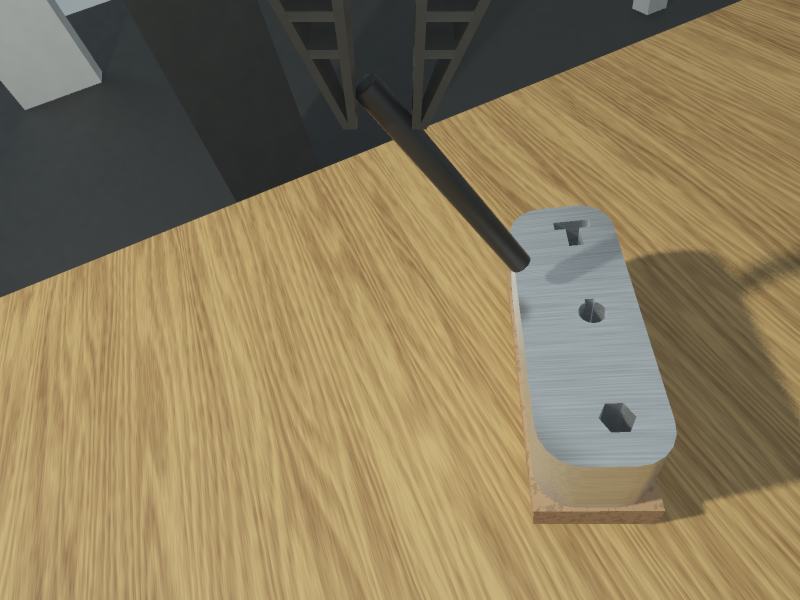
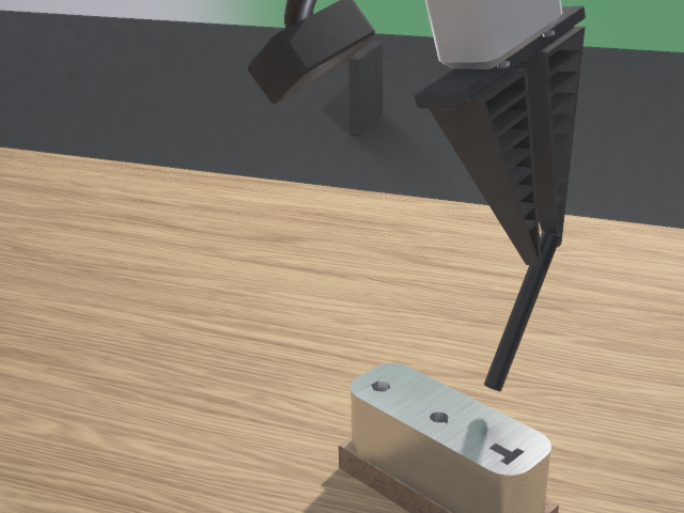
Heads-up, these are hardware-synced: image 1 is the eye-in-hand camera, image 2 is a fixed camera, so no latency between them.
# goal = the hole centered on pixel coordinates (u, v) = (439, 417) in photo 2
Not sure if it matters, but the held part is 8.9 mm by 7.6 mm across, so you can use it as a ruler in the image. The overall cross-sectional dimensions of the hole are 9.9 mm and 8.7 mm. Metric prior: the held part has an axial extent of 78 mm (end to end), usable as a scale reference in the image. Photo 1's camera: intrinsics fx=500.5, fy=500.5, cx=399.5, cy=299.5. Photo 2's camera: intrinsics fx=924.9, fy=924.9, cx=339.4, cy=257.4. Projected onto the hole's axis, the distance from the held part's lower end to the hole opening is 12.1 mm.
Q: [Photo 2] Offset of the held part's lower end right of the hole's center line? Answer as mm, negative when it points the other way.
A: 24

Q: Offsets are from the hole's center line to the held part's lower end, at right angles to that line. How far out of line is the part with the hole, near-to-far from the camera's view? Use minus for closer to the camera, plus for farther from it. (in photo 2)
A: +9 mm

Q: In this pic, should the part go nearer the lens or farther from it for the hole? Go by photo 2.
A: Nearer

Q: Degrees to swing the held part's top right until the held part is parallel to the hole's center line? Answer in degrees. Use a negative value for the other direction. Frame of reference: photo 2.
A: -18

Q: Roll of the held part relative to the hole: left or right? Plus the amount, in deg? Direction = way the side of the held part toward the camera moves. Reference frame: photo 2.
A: 3° right

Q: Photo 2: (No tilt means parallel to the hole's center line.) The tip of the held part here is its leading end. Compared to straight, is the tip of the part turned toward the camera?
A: Yes

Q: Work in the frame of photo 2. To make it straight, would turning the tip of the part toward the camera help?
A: No
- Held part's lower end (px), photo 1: (520, 263)
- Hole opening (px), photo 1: (592, 312)
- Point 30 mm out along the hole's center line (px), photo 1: (603, 248)
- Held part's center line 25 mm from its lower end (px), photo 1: (480, 217)
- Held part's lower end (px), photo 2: (491, 387)
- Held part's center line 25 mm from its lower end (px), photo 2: (510, 338)
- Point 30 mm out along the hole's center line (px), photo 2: (440, 363)
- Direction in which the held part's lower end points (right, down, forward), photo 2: [-0.34, 0.94, 0.10]
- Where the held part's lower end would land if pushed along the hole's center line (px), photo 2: (489, 409)
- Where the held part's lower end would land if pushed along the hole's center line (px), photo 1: (520, 286)
